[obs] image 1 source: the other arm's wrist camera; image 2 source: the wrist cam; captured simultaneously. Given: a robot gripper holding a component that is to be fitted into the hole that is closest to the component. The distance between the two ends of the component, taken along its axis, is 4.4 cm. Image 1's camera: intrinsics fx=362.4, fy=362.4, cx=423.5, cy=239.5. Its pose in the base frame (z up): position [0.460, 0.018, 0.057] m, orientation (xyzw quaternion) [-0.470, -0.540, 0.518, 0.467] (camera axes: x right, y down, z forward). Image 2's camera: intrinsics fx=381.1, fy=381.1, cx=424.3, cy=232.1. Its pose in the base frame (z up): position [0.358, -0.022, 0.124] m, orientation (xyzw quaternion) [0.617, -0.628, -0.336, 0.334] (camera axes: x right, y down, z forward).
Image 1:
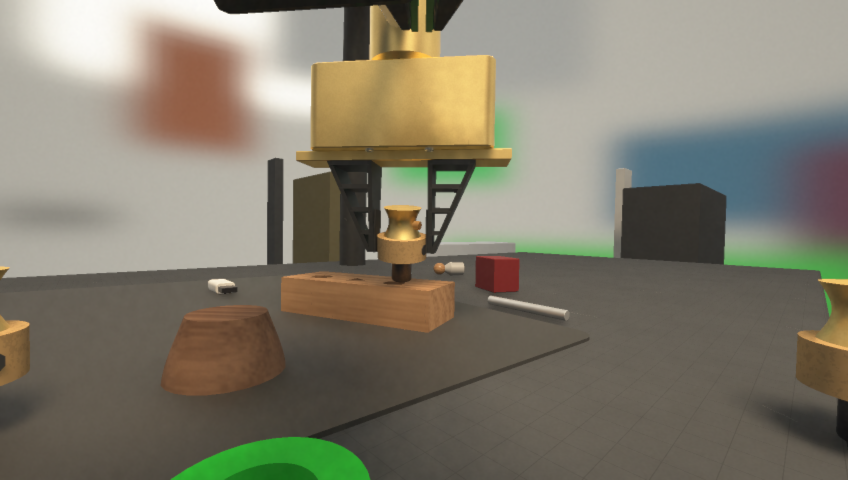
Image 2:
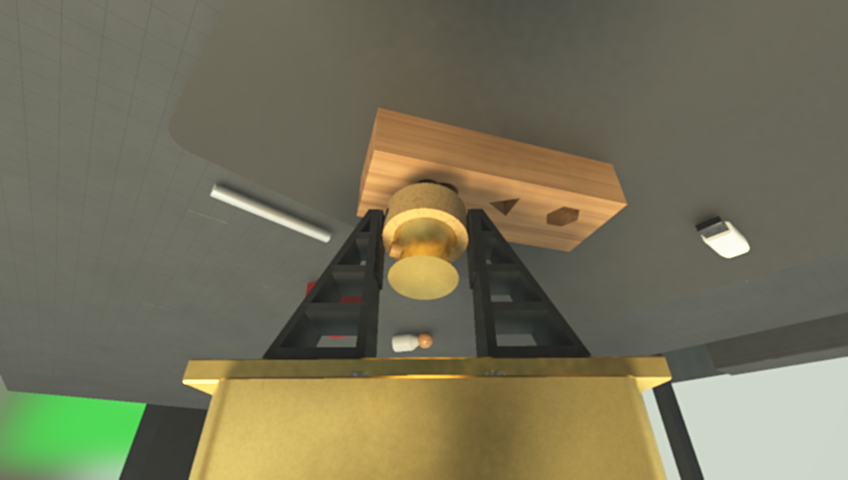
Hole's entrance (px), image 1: (394,283)
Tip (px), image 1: (401,279)
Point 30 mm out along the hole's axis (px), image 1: (394,235)
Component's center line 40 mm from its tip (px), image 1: (402,214)
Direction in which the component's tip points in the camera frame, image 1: [-0.03, 0.97, 0.23]
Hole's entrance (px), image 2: (441,193)
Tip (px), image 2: (427,190)
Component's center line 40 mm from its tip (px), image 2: (423,268)
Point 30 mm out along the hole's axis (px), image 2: (444,256)
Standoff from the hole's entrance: 3.4 mm
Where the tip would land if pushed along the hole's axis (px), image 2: (427,184)
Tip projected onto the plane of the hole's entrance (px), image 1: (401,284)

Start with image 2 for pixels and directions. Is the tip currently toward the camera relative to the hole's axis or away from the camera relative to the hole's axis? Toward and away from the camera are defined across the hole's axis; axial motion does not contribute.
Toward

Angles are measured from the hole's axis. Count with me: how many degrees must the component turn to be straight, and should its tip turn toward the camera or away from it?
12 degrees, toward the camera.

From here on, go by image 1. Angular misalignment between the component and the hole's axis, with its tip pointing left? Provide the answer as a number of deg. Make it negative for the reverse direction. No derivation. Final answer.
0
